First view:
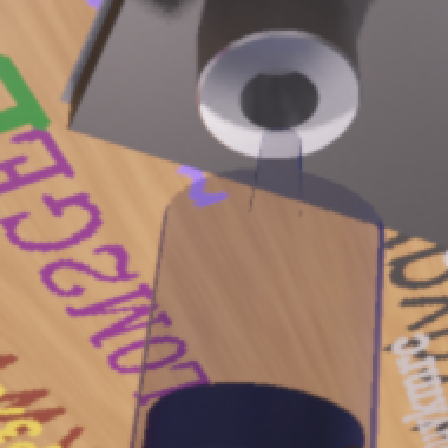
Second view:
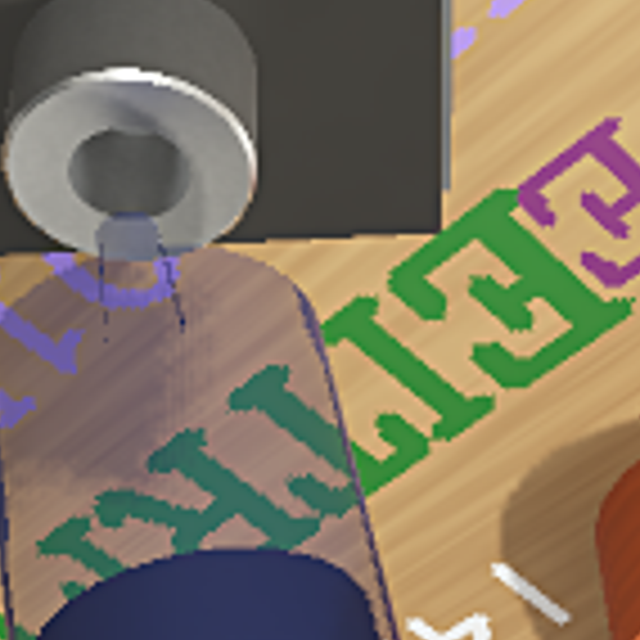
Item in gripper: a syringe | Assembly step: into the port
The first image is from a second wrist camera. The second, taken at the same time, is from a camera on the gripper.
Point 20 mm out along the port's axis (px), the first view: [285, 239]
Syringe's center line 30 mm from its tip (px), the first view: [258, 395]
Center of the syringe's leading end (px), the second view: [127, 233]
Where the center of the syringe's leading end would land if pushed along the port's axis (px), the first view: [279, 101]
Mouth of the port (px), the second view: [129, 174]
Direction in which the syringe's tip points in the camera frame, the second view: [-0.18, -0.82, 0.54]
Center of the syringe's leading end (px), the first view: [281, 140]

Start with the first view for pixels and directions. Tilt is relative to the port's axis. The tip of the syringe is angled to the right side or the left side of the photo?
It is angled to the right side.
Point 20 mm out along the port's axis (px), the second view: [115, 391]
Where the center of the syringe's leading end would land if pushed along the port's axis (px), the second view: [131, 173]
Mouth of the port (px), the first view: [279, 100]

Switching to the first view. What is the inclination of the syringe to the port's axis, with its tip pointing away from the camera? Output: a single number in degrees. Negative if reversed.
-8

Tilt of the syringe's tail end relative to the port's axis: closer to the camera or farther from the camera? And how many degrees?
Farther, 8°
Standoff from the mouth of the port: 0.6 cm
